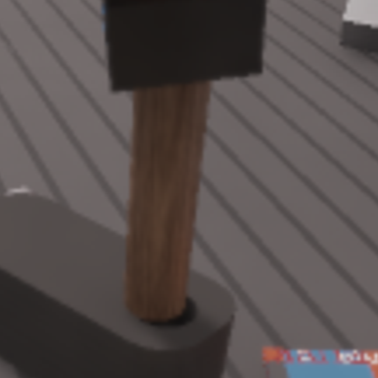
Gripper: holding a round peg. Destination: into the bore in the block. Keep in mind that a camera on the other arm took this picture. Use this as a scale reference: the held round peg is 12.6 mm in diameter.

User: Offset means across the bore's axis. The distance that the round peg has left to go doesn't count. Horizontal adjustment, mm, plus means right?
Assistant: 2 mm

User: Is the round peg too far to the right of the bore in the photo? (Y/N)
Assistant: N

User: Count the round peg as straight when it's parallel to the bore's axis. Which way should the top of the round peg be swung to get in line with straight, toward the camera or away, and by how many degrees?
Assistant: Away from the camera, 3°

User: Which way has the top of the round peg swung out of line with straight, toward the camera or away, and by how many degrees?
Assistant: Toward the camera, 3°
